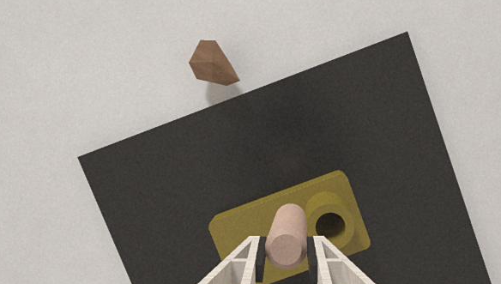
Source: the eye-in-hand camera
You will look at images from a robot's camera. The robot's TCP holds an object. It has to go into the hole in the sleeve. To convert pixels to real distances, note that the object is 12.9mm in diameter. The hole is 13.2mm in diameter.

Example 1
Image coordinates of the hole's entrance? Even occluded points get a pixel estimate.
(330, 227)
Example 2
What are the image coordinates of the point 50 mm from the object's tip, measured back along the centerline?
(287, 238)
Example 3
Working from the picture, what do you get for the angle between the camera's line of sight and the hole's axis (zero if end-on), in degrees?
13°
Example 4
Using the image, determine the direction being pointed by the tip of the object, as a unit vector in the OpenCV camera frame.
[0.03, -0.09, 1.00]
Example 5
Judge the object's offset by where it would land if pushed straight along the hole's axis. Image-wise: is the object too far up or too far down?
Too far up
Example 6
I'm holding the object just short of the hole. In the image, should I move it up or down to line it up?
down
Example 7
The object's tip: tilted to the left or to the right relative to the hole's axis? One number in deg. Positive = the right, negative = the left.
1
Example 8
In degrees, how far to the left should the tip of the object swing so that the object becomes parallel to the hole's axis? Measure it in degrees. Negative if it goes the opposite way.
1
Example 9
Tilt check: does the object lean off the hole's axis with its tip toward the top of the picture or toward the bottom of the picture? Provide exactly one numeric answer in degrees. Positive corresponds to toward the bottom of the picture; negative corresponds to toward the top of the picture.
4
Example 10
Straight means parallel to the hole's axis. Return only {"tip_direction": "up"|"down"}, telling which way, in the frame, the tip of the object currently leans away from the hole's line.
{"tip_direction": "down"}
